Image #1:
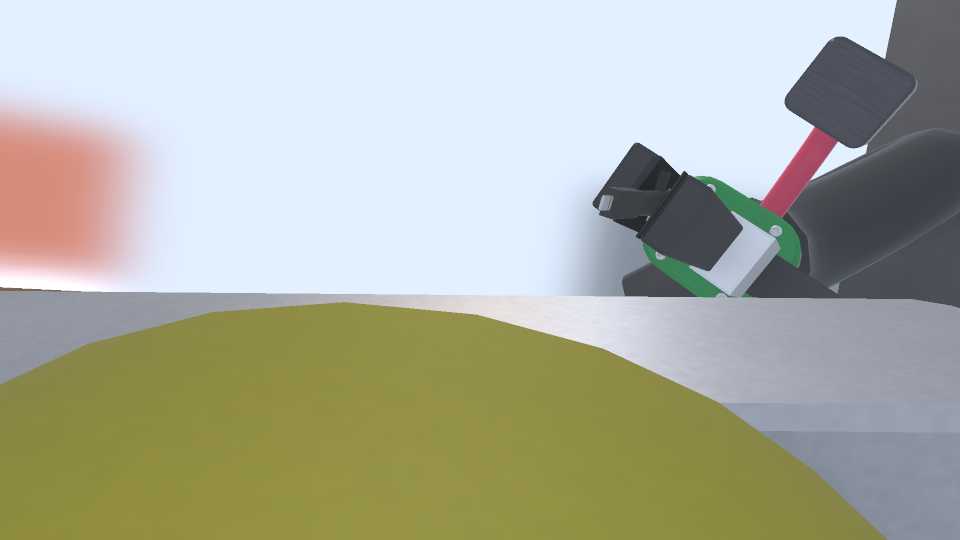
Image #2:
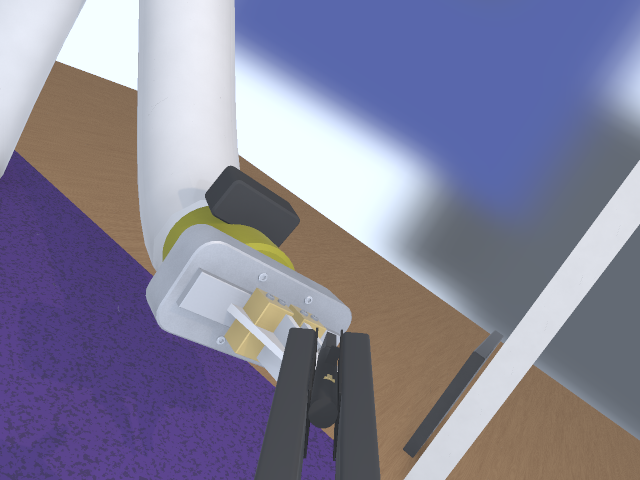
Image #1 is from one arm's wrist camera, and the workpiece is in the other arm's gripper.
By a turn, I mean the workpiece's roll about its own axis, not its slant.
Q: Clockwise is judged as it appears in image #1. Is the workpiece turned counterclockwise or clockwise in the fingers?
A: counterclockwise
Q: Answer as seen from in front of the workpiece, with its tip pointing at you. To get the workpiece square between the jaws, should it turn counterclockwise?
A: no
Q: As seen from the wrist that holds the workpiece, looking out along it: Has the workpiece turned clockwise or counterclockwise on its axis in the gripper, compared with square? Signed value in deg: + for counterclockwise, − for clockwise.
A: -17
